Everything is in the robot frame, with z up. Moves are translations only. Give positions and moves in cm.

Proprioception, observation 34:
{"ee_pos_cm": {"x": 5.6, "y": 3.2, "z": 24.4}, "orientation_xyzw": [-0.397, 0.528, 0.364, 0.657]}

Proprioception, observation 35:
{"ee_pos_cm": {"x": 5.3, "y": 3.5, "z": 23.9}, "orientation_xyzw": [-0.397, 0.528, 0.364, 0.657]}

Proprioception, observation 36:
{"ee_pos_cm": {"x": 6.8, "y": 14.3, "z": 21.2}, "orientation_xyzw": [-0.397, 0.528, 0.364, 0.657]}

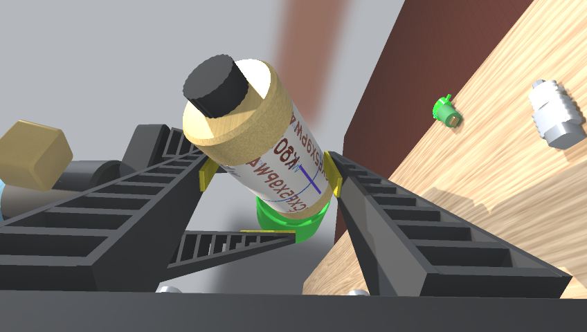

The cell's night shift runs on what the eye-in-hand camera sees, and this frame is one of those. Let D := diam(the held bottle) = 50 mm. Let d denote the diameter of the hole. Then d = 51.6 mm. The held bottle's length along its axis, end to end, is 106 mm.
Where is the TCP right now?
{"x": 6.8, "y": 14.3, "z": 21.2}
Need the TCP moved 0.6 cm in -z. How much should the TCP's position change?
{"x": 0.0, "y": 0.0, "z": -0.6}
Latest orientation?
[-0.397, 0.528, 0.364, 0.657]
